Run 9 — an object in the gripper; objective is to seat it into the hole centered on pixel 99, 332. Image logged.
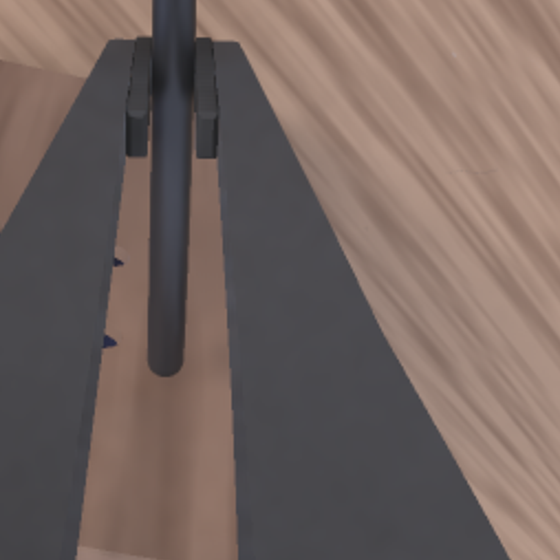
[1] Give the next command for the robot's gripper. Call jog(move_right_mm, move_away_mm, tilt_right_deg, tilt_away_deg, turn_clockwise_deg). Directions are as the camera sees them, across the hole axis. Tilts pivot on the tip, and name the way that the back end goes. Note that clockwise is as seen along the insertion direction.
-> jog(-9.9, 9.8, 12, 1, 0)

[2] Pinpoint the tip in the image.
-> (165, 373)

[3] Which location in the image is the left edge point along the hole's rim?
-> (76, 326)

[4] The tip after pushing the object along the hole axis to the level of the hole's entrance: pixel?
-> (158, 394)

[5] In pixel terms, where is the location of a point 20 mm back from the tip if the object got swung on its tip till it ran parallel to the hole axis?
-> (203, 244)
